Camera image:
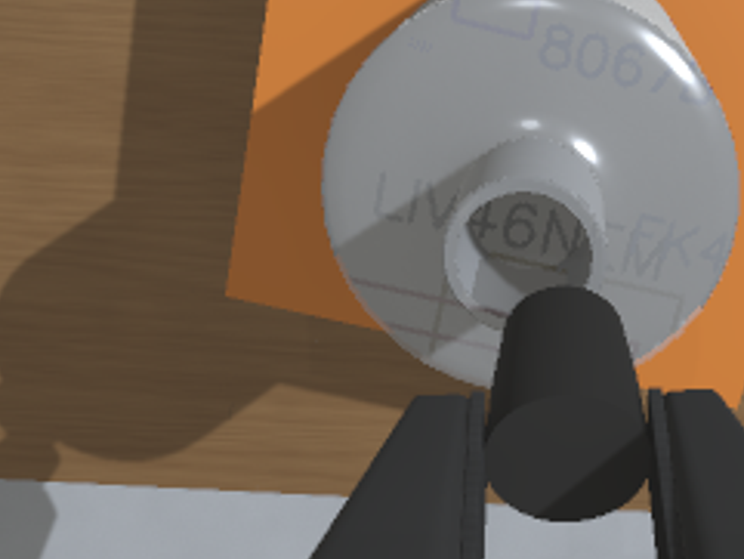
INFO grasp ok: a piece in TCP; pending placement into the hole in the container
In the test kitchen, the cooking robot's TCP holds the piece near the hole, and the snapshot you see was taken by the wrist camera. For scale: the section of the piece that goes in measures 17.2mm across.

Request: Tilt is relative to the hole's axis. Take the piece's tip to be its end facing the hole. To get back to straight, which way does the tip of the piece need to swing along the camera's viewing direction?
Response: Away from the camera
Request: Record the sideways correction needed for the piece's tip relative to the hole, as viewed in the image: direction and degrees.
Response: Right, 3°
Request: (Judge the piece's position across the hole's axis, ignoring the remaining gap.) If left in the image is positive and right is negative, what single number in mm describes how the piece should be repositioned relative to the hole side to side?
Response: +5.7 mm
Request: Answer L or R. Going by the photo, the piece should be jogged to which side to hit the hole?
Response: L
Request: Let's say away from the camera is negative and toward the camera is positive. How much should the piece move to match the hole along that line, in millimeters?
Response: +6.4 mm
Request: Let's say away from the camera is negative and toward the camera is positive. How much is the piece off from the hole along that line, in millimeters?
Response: -6.4 mm
